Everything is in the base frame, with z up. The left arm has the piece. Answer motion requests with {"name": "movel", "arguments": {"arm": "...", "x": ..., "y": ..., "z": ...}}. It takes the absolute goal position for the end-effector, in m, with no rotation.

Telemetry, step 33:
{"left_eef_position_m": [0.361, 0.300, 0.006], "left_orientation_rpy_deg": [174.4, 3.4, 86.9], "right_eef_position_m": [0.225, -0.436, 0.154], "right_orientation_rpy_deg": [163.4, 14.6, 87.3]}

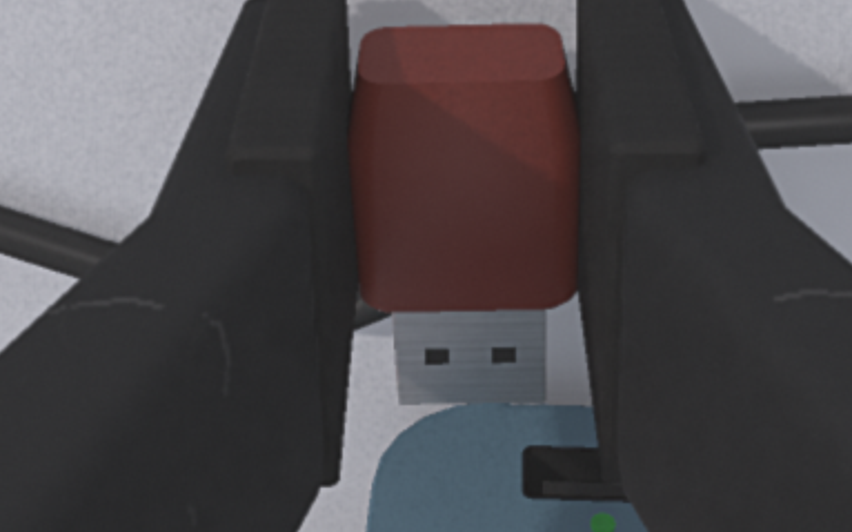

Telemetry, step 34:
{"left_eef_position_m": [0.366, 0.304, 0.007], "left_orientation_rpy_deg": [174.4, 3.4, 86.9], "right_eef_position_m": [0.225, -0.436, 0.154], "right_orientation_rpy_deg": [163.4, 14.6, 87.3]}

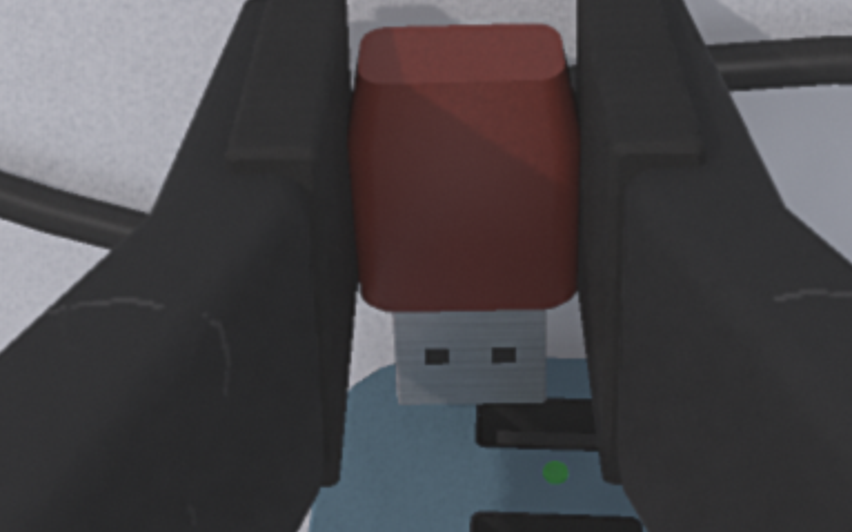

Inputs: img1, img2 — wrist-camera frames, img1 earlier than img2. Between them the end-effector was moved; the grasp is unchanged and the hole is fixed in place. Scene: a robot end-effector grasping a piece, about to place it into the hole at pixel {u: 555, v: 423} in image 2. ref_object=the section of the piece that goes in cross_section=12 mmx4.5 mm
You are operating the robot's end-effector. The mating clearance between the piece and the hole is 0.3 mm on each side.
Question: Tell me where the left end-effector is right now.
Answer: [0.366, 0.304, 0.007]

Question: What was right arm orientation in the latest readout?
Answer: [163.4, 14.6, 87.3]

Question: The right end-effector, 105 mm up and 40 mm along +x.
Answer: {"name": "movel", "arguments": {"arm": "right", "x": 0.265, "y": -0.436, "z": 0.259}}
